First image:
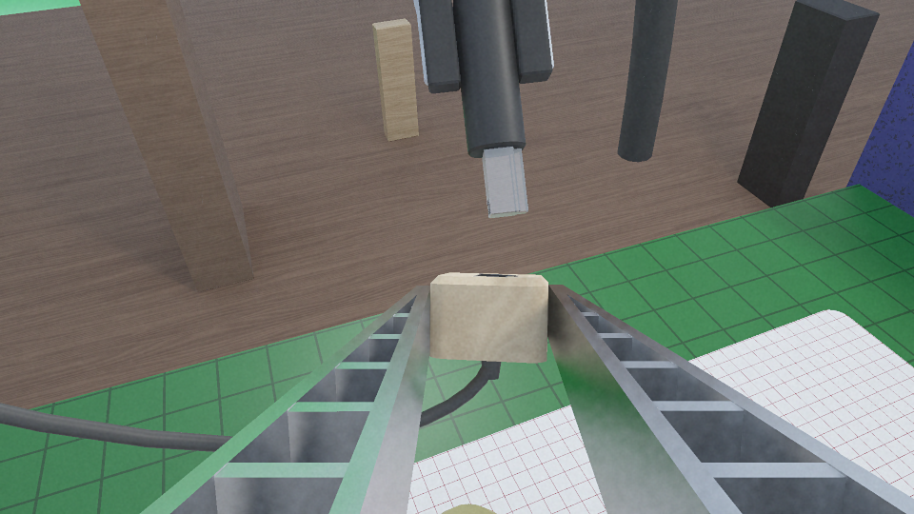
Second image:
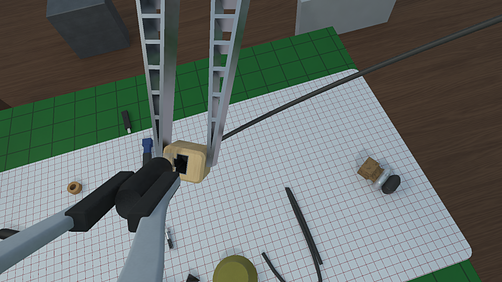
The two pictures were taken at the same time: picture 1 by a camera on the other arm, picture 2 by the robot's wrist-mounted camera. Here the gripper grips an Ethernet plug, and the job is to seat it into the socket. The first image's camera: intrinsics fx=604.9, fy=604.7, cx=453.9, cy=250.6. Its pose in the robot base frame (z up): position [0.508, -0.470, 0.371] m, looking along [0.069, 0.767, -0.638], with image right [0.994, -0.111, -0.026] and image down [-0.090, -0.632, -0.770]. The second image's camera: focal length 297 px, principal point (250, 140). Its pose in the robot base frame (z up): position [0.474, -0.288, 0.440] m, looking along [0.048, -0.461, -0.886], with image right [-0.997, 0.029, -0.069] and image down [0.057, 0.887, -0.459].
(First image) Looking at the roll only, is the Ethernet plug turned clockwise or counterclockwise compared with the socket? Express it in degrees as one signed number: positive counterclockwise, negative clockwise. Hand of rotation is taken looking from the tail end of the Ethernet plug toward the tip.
+9

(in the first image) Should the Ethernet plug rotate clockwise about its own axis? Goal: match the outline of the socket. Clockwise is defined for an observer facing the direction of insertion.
yes

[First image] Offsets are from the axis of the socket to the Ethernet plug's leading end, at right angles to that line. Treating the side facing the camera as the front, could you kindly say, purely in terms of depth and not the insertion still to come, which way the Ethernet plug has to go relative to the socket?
Toward the back

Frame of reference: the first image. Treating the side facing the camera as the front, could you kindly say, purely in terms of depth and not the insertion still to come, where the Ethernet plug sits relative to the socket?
In front of it

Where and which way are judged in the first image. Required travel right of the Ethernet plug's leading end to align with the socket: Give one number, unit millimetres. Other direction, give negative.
-2.4

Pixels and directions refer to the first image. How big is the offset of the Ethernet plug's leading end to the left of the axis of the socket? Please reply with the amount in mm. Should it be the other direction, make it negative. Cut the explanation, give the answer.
-2.4

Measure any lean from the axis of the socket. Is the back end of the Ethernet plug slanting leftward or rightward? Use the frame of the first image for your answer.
It slants leftward.

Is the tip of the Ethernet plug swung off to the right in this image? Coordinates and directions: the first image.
Yes.

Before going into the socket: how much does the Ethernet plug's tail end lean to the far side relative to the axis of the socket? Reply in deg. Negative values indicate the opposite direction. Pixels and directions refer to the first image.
+1

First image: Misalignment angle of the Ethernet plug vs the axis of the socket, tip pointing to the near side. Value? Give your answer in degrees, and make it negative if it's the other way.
+1
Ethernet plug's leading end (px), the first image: (504, 215)
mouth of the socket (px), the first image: (492, 275)
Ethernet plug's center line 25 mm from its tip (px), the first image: (492, 109)
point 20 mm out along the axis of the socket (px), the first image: (494, 193)
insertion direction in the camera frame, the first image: [-0.02, 1.00, 0.01]
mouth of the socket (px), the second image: (181, 164)
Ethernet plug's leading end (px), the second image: (168, 162)
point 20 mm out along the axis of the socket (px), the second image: (168, 174)
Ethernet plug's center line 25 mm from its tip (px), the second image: (154, 177)
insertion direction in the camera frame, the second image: [0.14, -0.20, 0.97]
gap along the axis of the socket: 14.4 mm
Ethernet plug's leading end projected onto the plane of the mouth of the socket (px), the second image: (178, 156)
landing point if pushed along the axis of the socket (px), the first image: (502, 276)

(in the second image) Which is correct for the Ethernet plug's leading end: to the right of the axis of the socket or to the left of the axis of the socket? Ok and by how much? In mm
2.0 mm left

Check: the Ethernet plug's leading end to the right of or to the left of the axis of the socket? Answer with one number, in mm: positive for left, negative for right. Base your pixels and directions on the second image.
+2.0

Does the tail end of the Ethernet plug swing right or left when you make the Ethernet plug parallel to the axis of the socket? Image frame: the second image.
left

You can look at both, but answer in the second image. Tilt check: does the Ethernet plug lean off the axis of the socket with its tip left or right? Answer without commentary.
left
